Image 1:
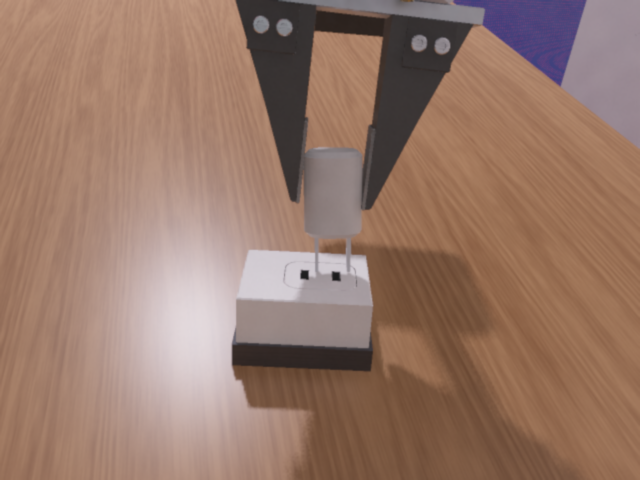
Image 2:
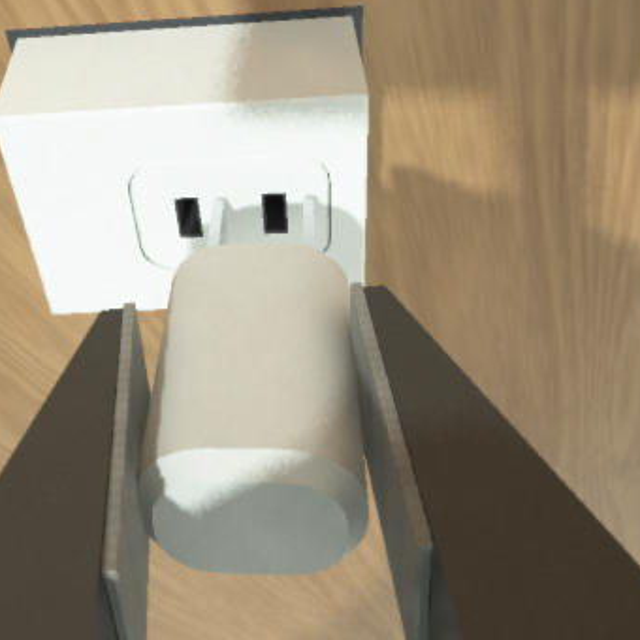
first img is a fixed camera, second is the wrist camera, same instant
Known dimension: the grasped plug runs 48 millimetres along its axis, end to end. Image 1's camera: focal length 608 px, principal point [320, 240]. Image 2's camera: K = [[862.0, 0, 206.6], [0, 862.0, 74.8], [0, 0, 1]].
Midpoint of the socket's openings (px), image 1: [320, 275]
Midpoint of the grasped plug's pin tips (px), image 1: [332, 269]
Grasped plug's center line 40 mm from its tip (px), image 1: [332, 171]
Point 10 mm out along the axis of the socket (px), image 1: [321, 253]
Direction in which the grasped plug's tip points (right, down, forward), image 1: [0.00, 0.96, 0.28]
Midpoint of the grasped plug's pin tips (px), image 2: [264, 216]
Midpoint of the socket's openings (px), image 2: [231, 215]
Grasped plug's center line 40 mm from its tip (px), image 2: [253, 455]
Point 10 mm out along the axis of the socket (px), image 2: [232, 268]
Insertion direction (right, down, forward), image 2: [0.02, -0.60, 0.80]
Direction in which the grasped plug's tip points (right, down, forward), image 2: [0.09, -0.47, 0.88]
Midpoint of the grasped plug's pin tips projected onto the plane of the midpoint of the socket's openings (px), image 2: [263, 206]
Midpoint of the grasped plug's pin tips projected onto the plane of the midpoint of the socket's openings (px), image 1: [332, 274]
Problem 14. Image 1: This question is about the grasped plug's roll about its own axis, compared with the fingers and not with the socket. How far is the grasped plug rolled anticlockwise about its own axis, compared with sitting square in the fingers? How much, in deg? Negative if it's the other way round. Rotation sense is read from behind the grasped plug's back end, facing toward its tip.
0
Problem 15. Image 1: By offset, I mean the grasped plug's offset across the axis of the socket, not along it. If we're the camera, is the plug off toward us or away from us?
away from us
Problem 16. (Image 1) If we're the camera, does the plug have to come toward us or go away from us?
toward us
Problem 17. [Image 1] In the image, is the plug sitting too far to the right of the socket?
Yes
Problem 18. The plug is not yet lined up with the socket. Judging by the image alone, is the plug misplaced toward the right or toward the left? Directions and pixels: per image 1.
Toward the right
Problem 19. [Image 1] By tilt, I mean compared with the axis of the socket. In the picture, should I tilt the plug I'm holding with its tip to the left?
Yes
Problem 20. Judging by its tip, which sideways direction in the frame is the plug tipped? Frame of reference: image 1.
Right
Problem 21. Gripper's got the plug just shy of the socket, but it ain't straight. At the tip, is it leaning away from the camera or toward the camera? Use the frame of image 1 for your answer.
Toward
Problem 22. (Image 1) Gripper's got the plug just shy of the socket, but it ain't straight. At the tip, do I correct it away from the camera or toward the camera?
Away
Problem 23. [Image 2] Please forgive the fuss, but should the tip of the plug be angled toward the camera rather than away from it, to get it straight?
Yes
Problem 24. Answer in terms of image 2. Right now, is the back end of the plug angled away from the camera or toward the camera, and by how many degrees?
Toward the camera, 8 degrees
